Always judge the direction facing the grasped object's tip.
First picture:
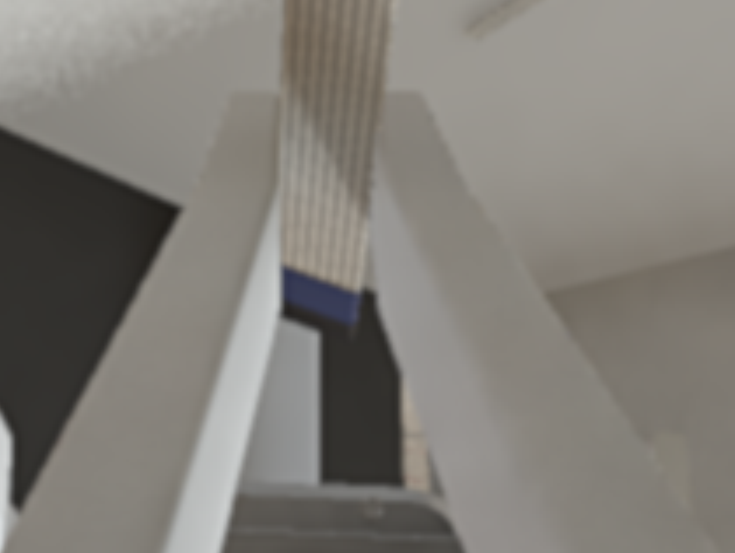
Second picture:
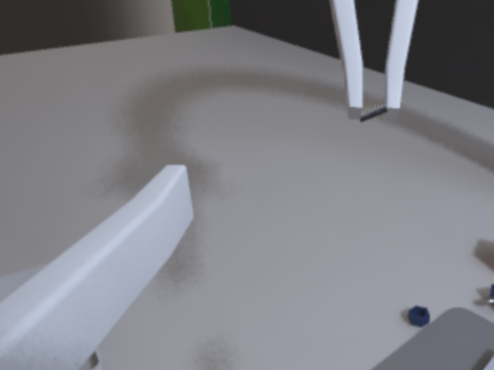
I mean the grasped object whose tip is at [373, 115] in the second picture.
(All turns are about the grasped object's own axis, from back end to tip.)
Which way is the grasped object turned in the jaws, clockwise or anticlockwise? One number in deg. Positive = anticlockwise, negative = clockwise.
23

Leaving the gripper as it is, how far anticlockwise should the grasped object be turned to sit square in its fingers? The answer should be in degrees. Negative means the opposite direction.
-23
